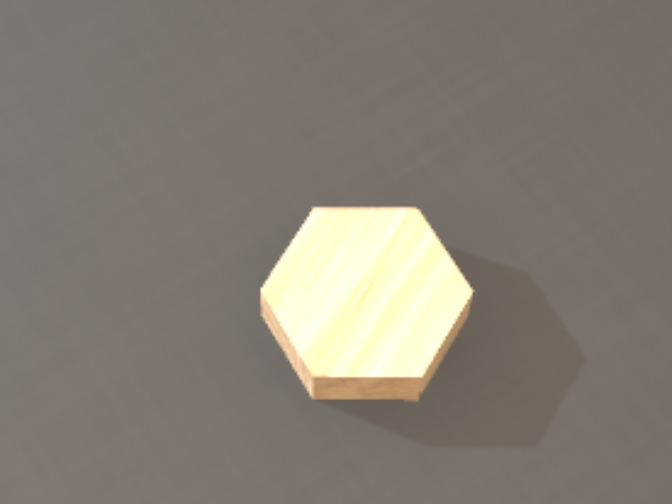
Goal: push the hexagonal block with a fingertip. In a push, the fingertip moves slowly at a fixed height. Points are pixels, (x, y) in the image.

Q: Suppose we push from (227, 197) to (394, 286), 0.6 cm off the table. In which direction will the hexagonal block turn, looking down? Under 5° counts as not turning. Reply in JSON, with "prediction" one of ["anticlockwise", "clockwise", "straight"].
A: {"prediction": "clockwise"}
